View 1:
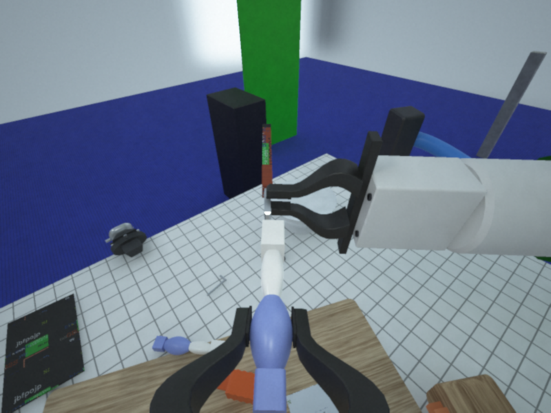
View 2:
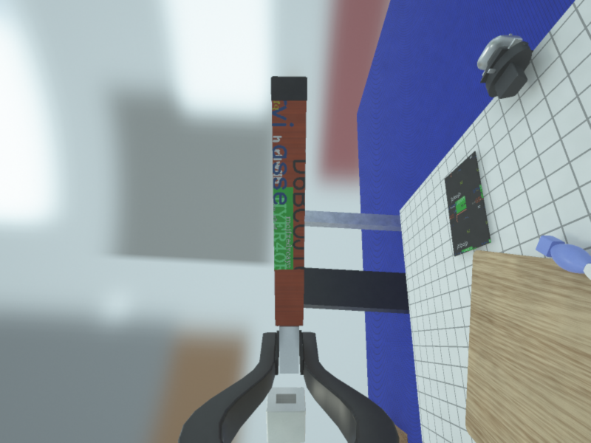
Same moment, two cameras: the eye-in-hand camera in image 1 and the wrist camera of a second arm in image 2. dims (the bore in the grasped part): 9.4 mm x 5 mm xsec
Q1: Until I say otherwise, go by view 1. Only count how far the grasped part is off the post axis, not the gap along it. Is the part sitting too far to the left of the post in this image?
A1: No

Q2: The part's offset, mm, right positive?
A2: 3.4 mm

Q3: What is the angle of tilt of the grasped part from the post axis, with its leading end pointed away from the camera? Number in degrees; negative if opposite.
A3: 0

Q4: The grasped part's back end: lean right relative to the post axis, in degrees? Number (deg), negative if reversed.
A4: -2

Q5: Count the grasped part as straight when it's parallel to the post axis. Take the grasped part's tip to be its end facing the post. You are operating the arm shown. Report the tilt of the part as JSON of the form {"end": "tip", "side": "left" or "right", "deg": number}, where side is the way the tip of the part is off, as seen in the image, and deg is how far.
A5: {"end": "tip", "side": "right", "deg": 2}

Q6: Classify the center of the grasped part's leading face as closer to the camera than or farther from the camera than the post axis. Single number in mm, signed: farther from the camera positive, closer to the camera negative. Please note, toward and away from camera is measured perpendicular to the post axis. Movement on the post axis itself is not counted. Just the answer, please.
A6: -1.4

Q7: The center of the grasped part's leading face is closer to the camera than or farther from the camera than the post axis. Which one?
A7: Closer
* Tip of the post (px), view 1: [267, 217]
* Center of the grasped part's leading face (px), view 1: [273, 229]
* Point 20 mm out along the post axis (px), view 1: [267, 241]
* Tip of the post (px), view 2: [289, 371]
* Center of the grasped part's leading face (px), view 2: [286, 398]
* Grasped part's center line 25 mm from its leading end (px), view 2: [286, 438]
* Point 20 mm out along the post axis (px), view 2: [289, 406]
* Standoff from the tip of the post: 11.7 mm
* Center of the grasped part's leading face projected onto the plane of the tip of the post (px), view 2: [285, 377]
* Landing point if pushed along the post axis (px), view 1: [272, 216]

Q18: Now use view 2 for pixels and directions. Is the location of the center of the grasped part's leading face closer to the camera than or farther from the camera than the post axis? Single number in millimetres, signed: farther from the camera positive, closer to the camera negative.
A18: -3.4

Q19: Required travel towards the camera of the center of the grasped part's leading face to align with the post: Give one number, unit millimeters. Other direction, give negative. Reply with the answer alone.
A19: -3.4
